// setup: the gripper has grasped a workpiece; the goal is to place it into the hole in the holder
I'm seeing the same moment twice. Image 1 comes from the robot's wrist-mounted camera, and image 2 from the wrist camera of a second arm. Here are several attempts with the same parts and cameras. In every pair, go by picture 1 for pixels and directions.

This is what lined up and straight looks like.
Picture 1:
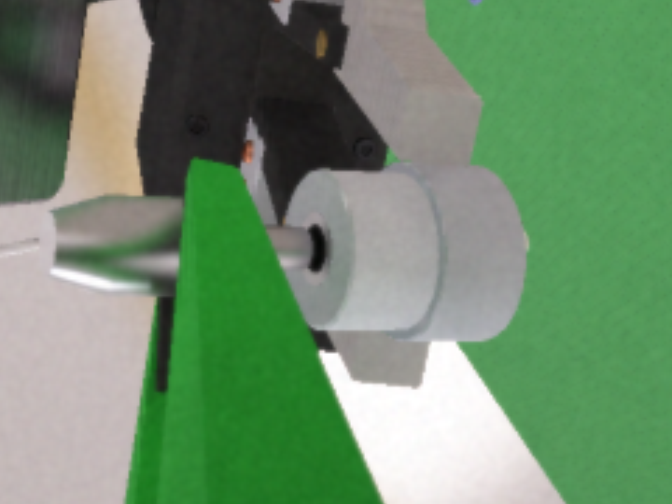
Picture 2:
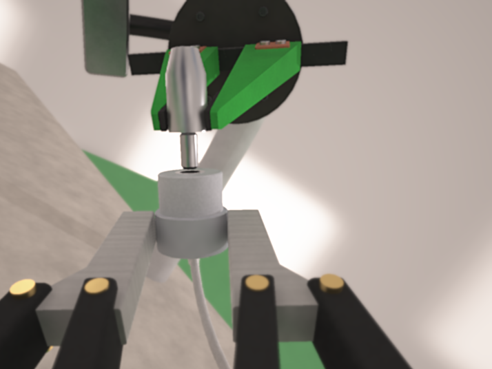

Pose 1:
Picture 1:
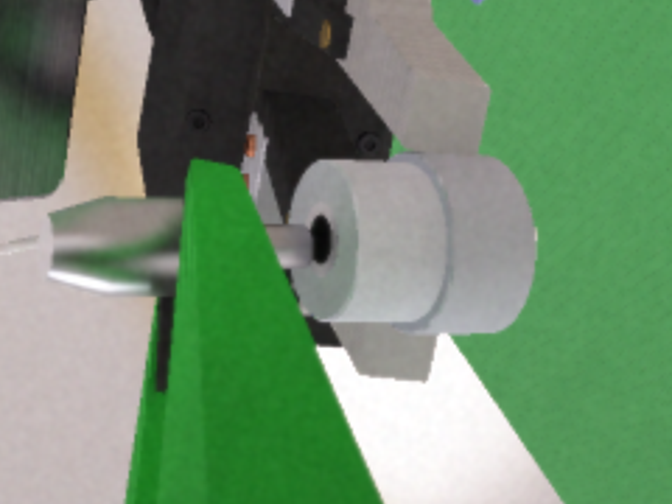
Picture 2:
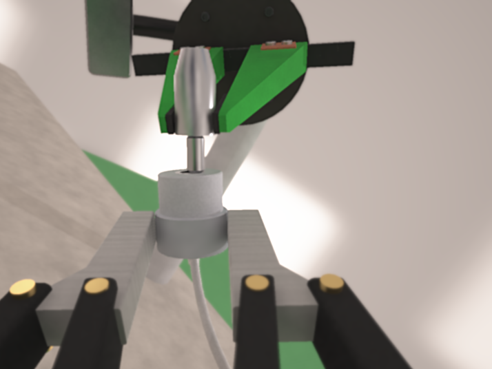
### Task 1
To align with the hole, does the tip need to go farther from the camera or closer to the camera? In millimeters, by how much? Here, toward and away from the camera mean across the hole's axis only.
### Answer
3 mm closer
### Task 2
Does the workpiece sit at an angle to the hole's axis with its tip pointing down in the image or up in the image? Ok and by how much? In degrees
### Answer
1° up
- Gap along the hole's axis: 0 mm

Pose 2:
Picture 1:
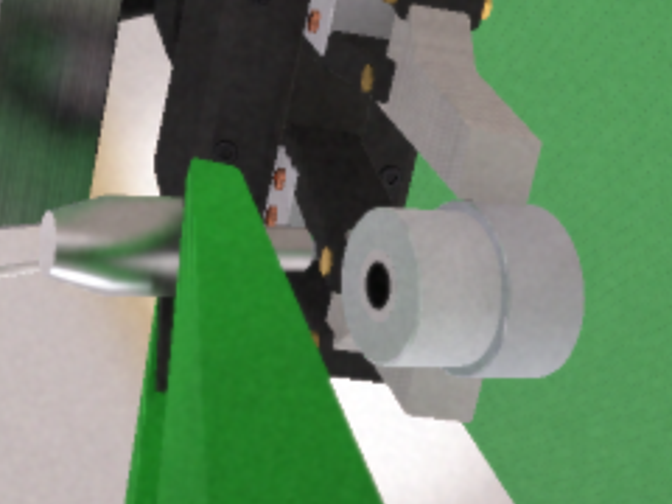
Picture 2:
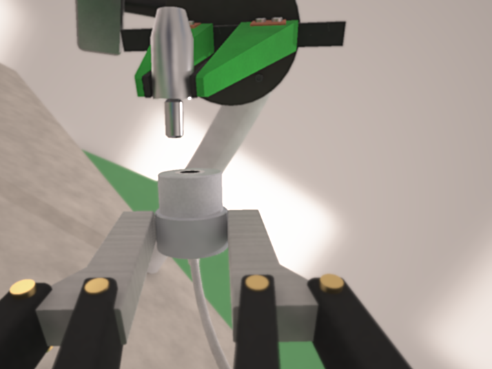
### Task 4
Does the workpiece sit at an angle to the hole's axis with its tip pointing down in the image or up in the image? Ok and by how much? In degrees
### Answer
1° up
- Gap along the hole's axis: 10 mm
